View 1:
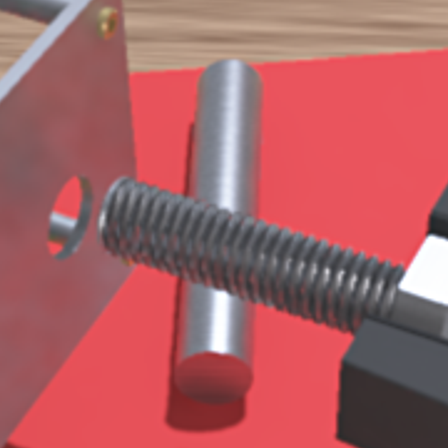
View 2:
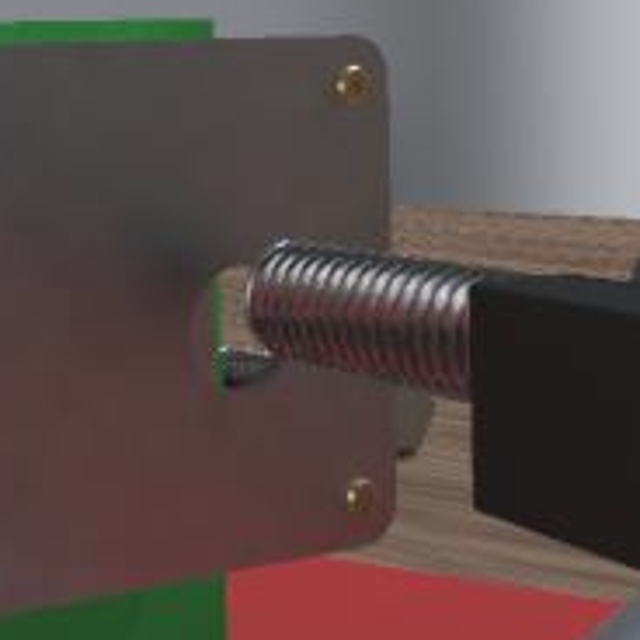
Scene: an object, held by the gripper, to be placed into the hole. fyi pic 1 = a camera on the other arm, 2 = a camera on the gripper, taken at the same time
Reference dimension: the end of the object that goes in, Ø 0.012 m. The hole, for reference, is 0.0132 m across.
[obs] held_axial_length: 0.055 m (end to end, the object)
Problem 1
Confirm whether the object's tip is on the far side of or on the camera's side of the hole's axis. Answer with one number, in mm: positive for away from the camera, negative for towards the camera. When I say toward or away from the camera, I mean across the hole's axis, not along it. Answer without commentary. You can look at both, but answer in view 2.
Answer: -2
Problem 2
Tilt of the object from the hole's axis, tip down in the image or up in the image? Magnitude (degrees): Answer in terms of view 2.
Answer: 0 deg
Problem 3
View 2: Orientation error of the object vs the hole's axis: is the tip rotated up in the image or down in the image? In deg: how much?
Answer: 0 deg
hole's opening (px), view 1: (71, 218)
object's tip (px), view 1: (114, 214)
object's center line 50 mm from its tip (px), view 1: (431, 318)
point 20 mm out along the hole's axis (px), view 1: (187, 257)
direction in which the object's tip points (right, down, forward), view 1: [-0.89, -0.35, 0.30]
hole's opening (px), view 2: (242, 329)
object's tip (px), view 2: (288, 297)
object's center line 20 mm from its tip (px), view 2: (433, 326)
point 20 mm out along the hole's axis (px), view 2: (374, 359)
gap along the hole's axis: 8 mm
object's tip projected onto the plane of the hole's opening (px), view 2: (236, 287)
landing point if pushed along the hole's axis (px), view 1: (66, 198)
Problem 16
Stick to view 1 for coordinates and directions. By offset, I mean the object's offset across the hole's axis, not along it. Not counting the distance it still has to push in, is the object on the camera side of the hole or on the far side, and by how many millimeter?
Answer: On the camera side, 4 mm.
